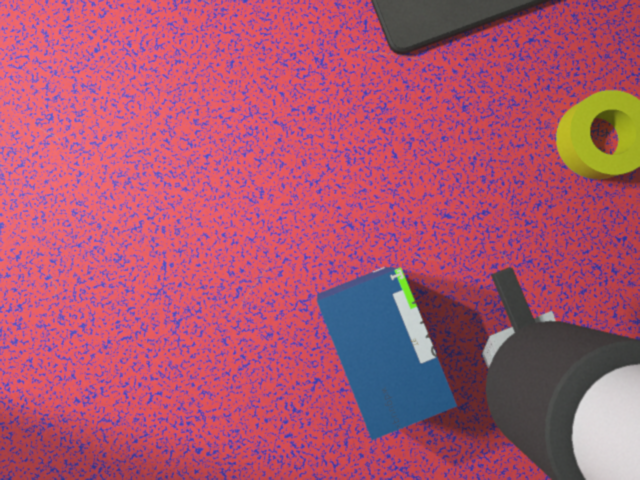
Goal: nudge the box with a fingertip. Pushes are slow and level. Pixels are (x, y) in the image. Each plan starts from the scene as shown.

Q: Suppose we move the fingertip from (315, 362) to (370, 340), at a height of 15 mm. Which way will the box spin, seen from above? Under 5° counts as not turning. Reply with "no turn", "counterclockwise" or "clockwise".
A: no turn

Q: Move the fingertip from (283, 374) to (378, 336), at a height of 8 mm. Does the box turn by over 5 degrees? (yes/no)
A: no

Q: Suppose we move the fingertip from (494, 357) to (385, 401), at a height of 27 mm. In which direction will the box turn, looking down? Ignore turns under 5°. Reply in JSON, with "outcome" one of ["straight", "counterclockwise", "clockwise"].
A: {"outcome": "clockwise"}

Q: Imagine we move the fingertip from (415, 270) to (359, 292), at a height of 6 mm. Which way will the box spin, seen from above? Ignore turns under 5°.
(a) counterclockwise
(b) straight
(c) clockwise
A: a

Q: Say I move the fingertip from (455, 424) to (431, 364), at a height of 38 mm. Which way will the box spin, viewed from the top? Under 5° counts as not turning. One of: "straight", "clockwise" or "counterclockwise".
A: counterclockwise

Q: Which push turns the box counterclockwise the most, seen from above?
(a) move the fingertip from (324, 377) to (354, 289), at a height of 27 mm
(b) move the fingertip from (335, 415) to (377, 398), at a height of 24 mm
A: (b)
